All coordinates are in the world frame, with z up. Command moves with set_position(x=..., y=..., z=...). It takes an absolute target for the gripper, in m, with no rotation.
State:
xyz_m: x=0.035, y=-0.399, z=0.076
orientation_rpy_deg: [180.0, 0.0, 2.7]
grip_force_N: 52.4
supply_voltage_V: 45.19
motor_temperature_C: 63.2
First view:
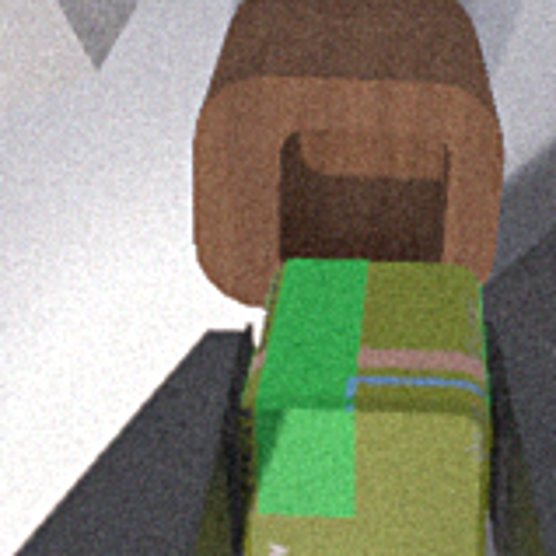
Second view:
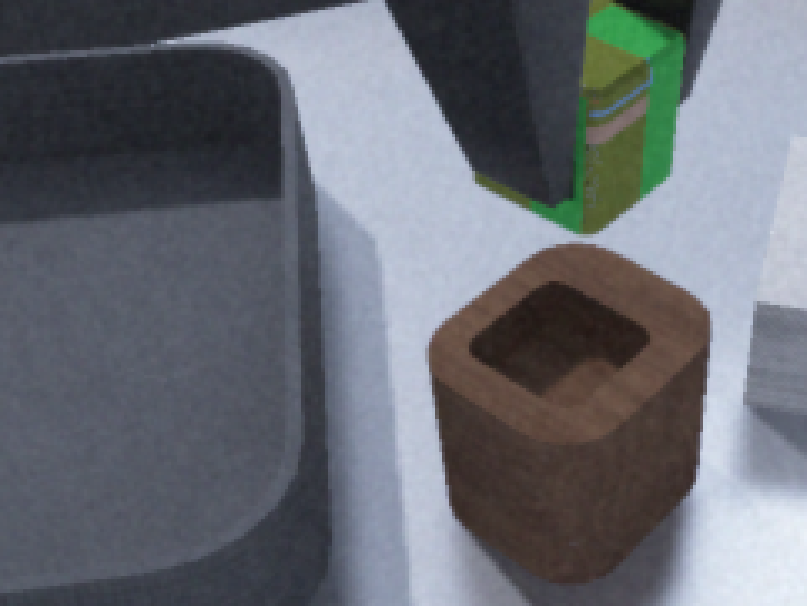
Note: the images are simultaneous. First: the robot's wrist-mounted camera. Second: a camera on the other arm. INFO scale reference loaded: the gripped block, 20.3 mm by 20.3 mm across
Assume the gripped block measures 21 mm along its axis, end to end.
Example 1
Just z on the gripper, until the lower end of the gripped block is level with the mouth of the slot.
set_position(x=0.035, y=-0.399, z=0.042)
